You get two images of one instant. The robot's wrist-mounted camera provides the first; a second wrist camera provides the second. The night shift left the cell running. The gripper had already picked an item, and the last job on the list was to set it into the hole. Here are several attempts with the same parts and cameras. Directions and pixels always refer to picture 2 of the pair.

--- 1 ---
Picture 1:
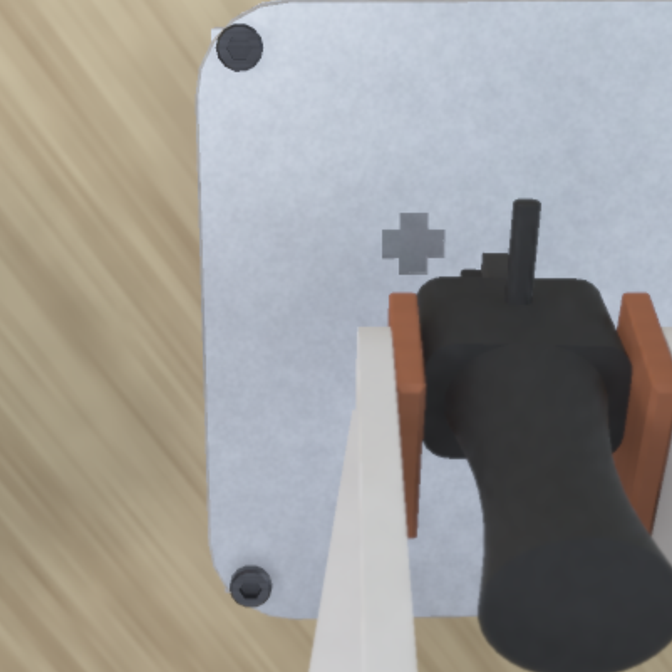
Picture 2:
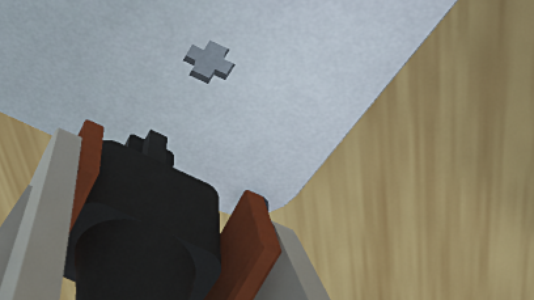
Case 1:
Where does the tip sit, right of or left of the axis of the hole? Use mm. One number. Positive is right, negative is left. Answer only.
-5.9
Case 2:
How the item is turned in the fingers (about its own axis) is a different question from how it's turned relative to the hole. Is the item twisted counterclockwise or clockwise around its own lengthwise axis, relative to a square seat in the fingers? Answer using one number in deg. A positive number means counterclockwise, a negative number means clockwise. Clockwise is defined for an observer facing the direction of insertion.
-1.1
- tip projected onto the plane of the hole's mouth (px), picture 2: (174, 52)
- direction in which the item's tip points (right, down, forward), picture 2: [0.14, -0.45, 0.88]

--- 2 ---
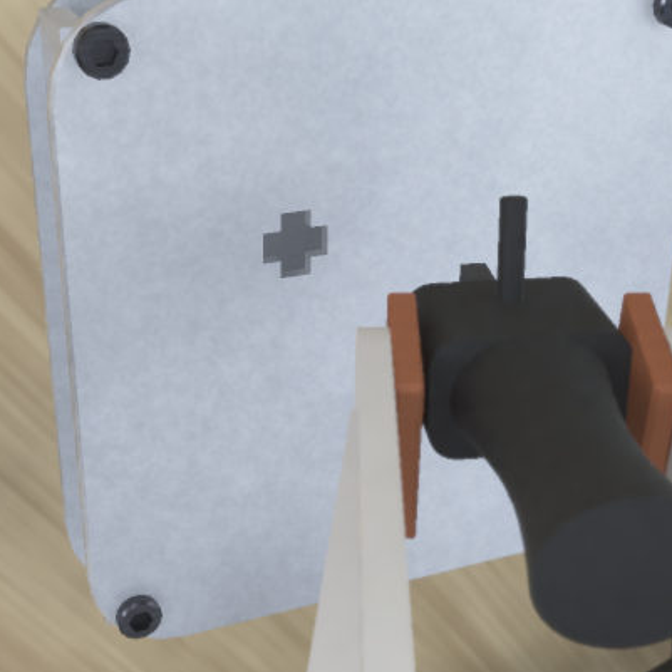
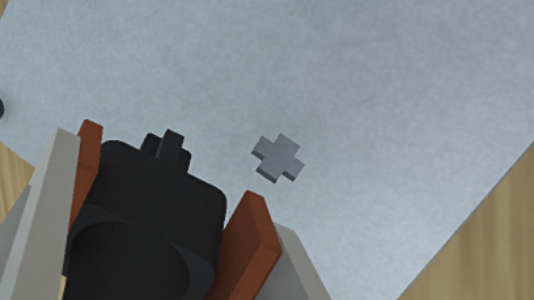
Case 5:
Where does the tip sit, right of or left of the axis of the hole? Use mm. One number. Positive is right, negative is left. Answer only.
-11.0
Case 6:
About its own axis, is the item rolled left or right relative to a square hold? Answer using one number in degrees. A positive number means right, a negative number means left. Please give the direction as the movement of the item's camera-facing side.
-1.0
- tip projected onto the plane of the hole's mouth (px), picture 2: (211, 111)
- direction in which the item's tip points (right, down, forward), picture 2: [0.26, -0.47, 0.85]

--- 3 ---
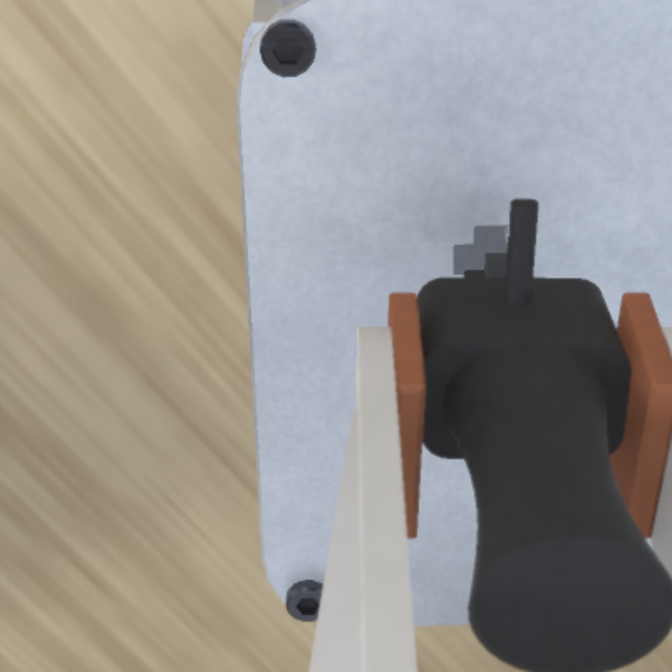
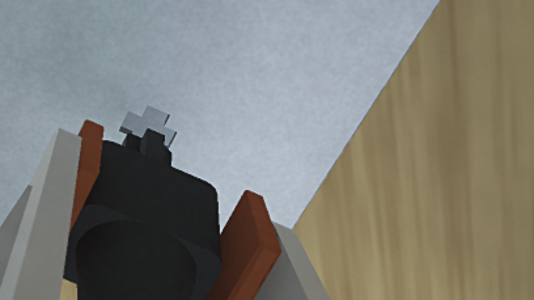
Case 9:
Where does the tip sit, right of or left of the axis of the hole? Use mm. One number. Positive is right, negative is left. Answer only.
0.1
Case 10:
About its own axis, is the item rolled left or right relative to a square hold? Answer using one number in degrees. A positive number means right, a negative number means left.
0.0
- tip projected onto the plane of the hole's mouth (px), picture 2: (148, 131)
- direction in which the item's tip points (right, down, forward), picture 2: [0.13, -0.46, 0.88]

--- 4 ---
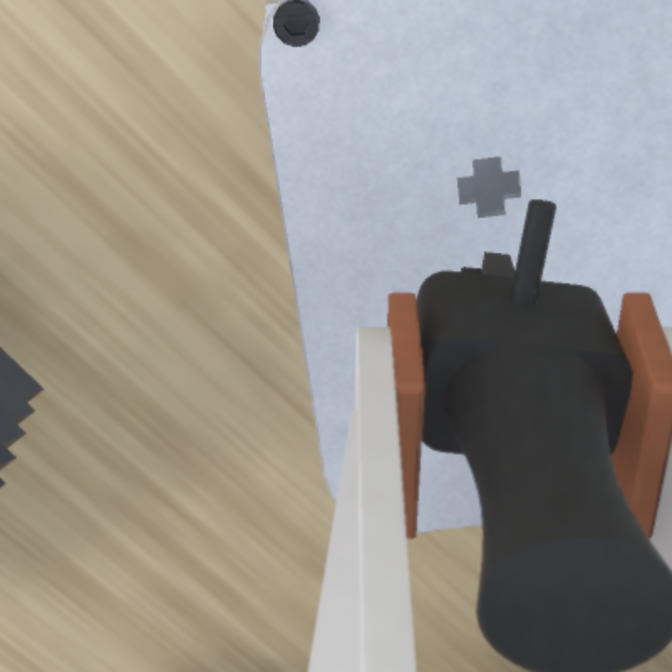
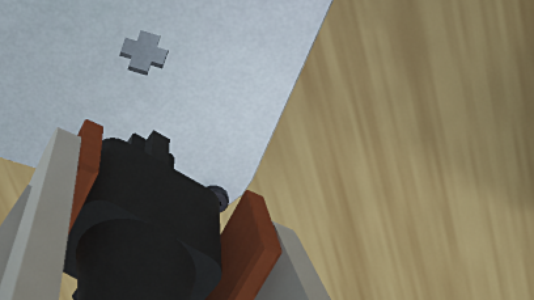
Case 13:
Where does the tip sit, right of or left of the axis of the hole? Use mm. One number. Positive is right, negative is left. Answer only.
2.8
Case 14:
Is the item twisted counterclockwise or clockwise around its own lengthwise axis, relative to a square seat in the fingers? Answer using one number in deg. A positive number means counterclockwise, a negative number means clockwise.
-6.7
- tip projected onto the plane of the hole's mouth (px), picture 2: (159, 63)
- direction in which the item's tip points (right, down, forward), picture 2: [0.14, -0.45, 0.88]

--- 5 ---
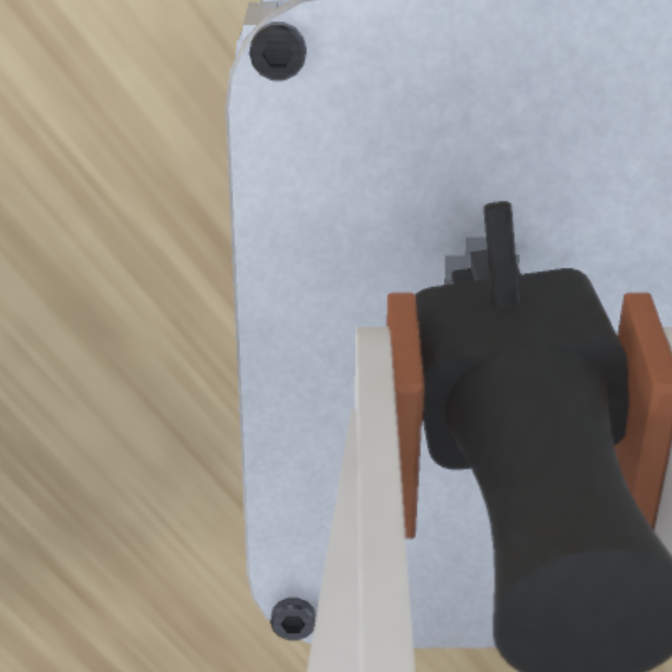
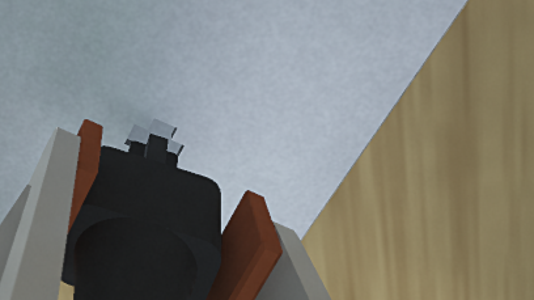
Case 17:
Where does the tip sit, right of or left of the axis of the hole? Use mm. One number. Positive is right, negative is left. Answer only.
-0.1
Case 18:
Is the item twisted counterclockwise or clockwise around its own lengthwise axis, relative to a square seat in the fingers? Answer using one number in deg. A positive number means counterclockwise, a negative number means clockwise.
8.0
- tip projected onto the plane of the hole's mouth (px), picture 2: (153, 146)
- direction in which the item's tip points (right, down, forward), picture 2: [0.16, -0.42, 0.89]

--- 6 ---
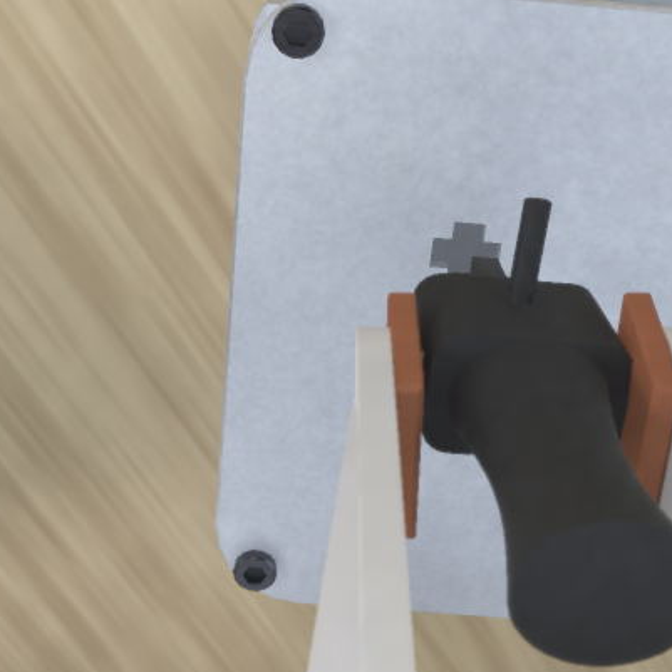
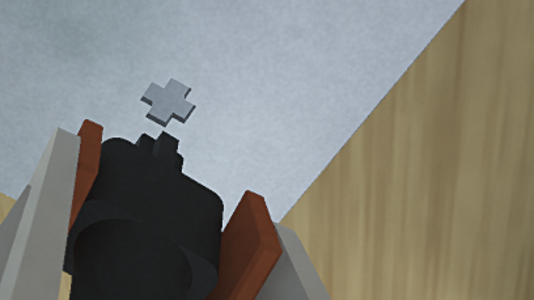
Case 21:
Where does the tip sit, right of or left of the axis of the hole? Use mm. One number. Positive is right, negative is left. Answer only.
-0.8
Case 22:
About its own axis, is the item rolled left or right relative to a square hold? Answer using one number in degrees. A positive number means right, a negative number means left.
6.3
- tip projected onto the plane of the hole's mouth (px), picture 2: (162, 111)
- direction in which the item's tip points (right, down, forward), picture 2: [0.21, -0.45, 0.87]
